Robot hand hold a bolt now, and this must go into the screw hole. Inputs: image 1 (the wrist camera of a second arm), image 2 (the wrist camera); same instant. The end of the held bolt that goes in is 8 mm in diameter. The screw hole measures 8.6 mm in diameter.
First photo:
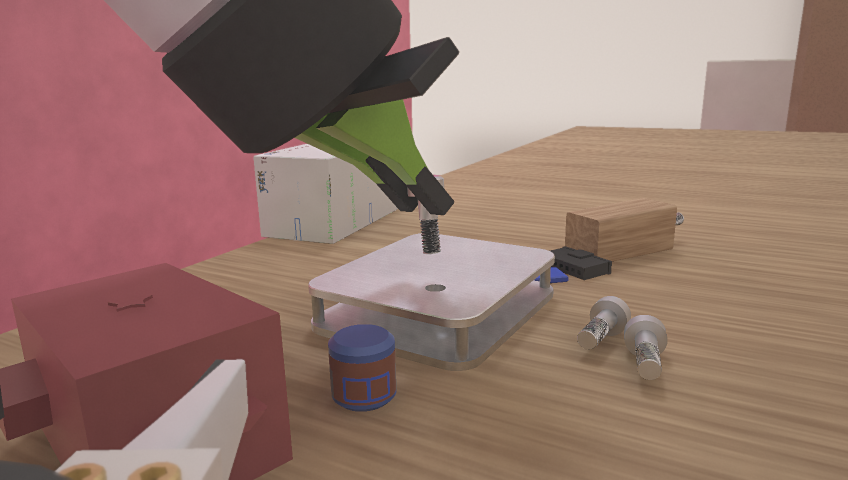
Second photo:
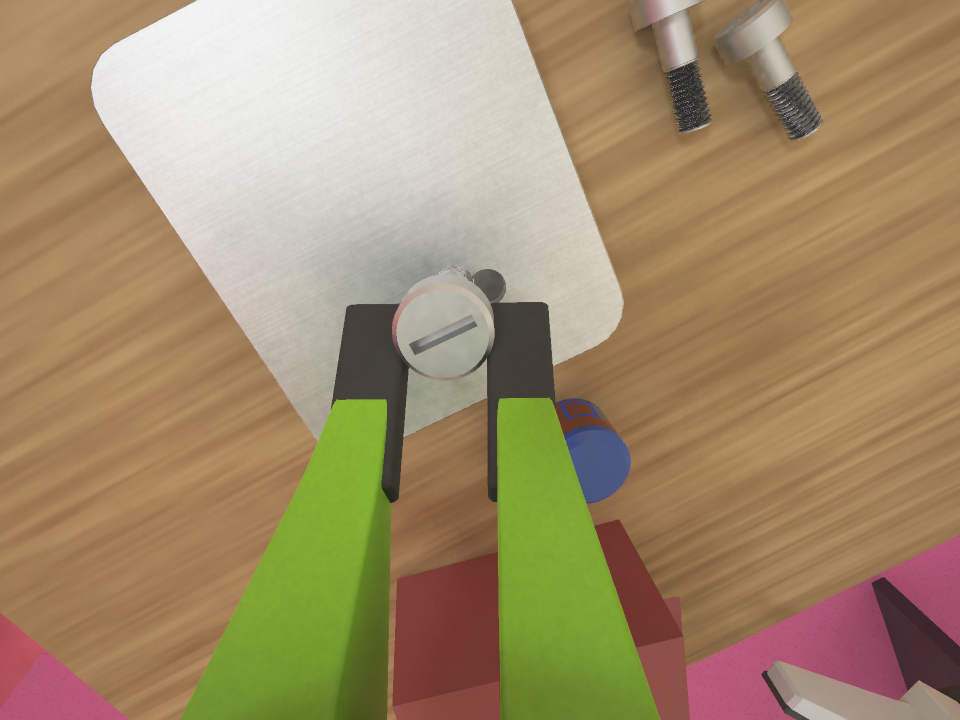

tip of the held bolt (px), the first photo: (431, 252)
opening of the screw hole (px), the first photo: (435, 287)
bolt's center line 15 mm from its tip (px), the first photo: (428, 216)
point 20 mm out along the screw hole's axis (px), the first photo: (434, 240)
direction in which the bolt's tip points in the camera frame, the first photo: [0.10, 0.98, 0.17]
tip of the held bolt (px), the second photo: (455, 284)
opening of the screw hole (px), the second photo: (487, 288)
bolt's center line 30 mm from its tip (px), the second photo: (443, 333)
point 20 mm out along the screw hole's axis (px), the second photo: (500, 313)
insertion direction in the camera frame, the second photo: [-0.11, -0.34, 0.93]
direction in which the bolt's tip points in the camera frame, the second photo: [0.01, -0.35, 0.94]
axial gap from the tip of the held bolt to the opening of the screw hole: 12.4 mm
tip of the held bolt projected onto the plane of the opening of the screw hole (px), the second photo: (451, 271)
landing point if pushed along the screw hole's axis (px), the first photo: (432, 280)
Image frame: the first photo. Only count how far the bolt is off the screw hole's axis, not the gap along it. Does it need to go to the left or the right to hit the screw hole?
right
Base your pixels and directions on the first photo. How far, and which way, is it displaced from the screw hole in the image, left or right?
1.2 mm left
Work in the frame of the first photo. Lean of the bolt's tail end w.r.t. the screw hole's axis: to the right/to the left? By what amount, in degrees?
left, 4.5°
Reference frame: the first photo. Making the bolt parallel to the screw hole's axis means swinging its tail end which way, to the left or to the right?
right
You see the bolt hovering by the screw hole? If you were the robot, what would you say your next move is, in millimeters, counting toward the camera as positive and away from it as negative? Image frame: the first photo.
+8.8 mm
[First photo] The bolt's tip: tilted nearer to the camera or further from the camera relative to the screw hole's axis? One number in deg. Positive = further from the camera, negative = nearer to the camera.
-5.8
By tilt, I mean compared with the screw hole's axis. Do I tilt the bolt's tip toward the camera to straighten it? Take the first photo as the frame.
No.
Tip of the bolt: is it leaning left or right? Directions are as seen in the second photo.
Right.
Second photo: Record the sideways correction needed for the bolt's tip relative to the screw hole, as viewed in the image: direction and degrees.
Left, 7.3°
